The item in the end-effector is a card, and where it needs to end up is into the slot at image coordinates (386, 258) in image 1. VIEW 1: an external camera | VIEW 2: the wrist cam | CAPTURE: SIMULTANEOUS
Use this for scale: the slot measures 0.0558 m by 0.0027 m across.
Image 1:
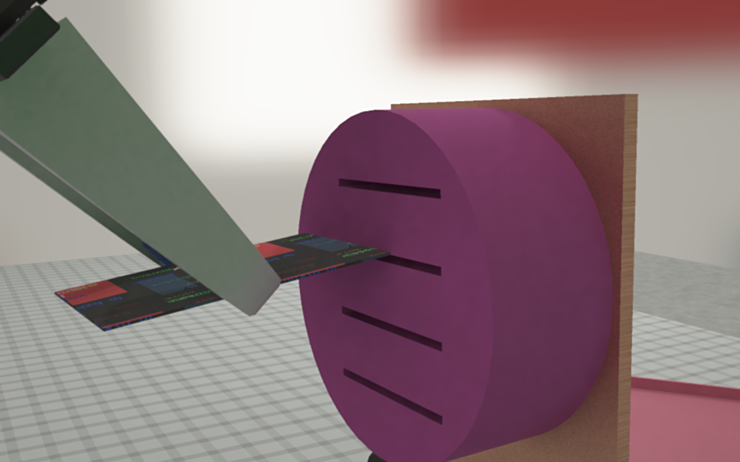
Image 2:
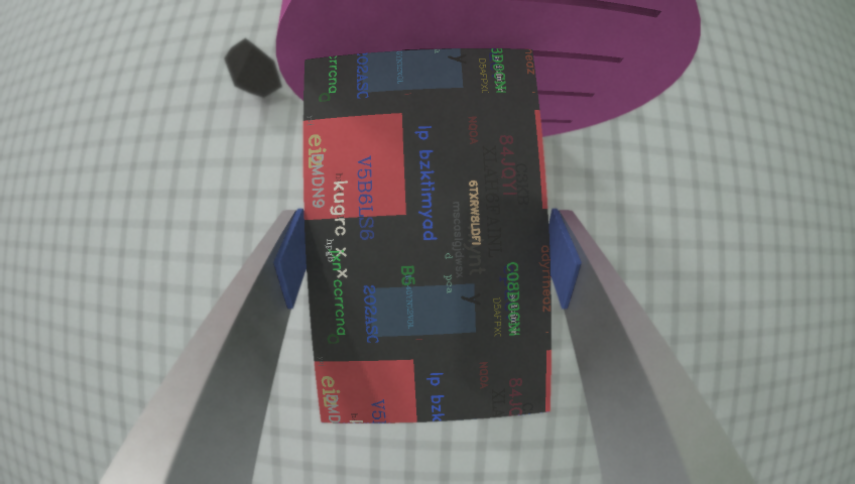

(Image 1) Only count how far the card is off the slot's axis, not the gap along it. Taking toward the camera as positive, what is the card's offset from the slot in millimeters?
-23 mm

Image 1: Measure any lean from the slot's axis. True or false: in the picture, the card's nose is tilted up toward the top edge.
True

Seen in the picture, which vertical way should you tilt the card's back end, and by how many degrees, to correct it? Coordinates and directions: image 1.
Up, 7°

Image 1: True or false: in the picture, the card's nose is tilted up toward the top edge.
True

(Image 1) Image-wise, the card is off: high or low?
High

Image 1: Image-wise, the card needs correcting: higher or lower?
Lower

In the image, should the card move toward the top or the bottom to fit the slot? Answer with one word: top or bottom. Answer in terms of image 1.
bottom
